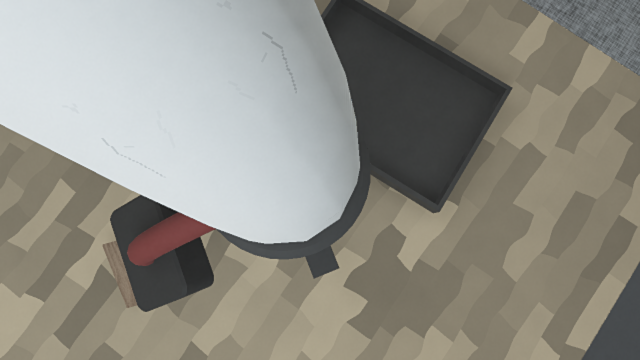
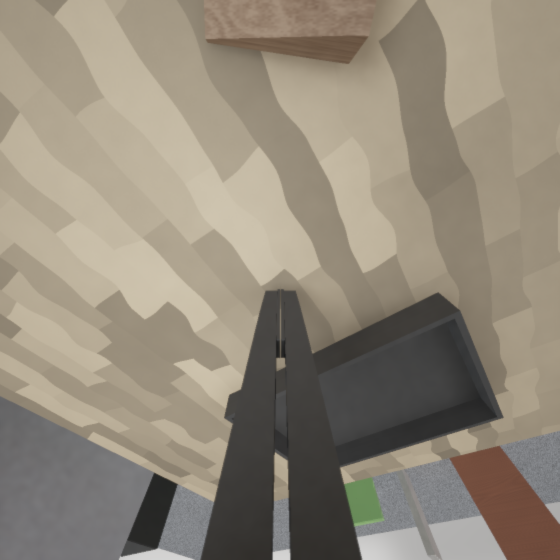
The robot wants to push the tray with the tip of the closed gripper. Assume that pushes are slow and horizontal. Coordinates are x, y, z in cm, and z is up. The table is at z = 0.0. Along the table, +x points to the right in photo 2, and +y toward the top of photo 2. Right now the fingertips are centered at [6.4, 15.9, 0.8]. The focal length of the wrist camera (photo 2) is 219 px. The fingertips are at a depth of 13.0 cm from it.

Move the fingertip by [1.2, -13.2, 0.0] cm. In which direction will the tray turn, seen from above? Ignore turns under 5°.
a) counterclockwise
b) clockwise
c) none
a

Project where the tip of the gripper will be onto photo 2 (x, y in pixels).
[294, 422]
